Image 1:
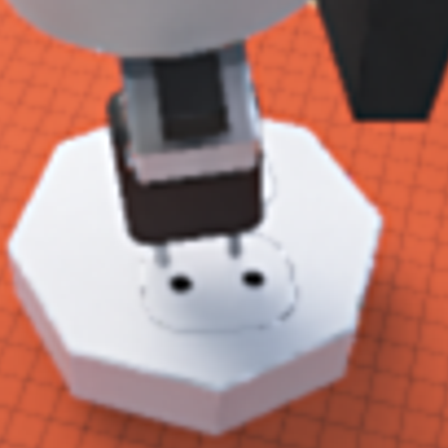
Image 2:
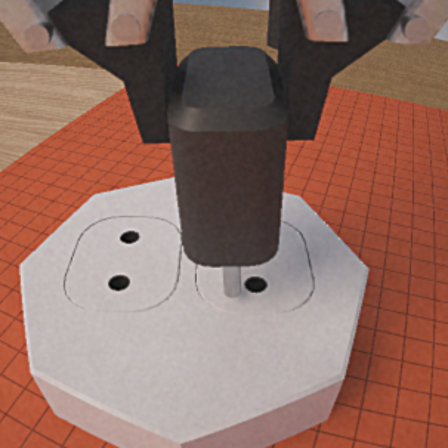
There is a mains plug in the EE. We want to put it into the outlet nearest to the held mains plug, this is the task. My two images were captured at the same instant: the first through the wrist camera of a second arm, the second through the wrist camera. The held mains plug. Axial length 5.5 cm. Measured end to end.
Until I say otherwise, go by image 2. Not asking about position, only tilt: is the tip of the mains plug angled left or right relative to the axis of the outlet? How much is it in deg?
2° right
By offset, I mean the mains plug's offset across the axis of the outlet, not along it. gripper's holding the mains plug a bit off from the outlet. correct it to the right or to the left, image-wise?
to the right
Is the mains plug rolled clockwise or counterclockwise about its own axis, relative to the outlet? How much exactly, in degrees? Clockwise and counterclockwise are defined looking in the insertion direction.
0°
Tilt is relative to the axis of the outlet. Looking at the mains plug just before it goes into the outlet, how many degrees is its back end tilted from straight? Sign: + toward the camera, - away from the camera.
+5°
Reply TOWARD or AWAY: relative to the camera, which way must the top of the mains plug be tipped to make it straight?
AWAY
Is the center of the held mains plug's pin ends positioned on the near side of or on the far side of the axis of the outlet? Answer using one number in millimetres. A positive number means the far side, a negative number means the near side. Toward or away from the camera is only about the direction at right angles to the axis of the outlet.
-4.6
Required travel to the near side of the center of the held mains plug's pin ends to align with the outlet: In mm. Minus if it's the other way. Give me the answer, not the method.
-4.6
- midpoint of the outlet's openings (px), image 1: (217, 281)
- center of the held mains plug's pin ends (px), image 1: (198, 257)
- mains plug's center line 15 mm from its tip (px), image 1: (194, 219)
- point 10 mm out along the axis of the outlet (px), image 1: (218, 257)
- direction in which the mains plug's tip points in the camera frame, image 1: [0.10, 0.62, 0.78]
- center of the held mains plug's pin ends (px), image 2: (231, 264)
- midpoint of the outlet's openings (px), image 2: (253, 260)
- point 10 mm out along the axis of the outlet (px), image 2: (255, 232)
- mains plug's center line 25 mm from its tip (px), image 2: (229, 192)
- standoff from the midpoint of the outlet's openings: 2.3 mm
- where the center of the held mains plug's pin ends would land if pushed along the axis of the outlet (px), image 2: (231, 270)
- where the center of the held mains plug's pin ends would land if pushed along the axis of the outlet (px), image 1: (198, 263)
